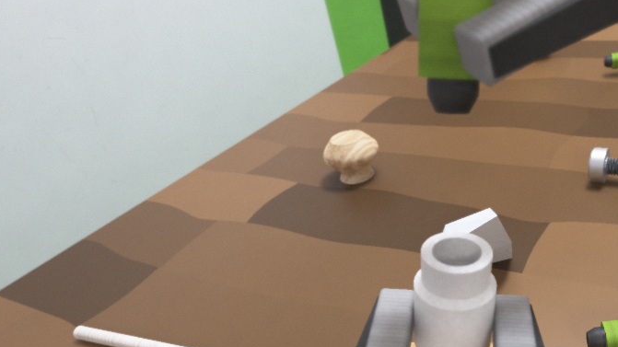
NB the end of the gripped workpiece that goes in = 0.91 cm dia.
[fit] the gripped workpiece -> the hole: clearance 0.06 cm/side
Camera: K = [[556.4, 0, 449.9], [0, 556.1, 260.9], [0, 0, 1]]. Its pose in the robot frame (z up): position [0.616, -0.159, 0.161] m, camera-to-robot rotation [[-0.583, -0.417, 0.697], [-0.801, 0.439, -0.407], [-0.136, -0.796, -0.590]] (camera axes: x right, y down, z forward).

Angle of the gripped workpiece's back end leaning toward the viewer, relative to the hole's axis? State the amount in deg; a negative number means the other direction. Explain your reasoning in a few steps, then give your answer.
If it were straight, the gripped workpiece would be seen about 68° from end-on
It's seen about 85° from end-on
Its back end leans 85 - 68 = 17° away from the viewer, so its tip points toward the viewer
So: -17

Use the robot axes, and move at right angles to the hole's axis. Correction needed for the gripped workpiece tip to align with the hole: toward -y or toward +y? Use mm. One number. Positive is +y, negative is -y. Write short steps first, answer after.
Move to the right ≈ 2.1 mm, along [-0.60, -0.78, -0.17]
Move away from the viewer ≈ -1.3 mm, along [0.79, -0.61, 0.00]
y: 2.1 × -0.78 + -1.3 × -0.61 = -0.8 mm
So: -0.8

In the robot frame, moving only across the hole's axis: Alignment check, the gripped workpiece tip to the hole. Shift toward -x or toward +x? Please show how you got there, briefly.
Move to the right ≈ 2.1 mm, along [-0.60, -0.78, -0.17]
Move away from the viewer ≈ -1.3 mm, along [0.79, -0.61, 0.00]
x: 2.1 × -0.6 + -1.3 × 0.79 = -2.3 mm
So: -x

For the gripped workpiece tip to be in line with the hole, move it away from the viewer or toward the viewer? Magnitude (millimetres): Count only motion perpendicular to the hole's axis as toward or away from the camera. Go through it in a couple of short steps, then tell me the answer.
Tip at (452, 112), hole at (456, 251)
Gap along the axis ≈ 29.2 mm
Pushed straight in, it lands at (446, 247)
Its miss has a component of 3.8 px away from the viewer
Scale that way ≈ 2.79 px/mm
Offset = 3.8 / 2.79 = 1.4 mm
So: 1.4 mm toward

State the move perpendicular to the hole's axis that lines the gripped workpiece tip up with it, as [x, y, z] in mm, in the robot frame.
[-2.3, -0.8, -0.4]

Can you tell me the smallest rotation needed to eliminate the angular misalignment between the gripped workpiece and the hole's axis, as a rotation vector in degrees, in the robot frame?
[-10, -13, -3]
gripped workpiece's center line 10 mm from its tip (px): (454, 52)
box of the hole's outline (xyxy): [431, 237, 481, 266]
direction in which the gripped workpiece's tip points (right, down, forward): [-0.04, 0.94, 0.35]
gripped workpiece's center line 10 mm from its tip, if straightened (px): (454, 54)
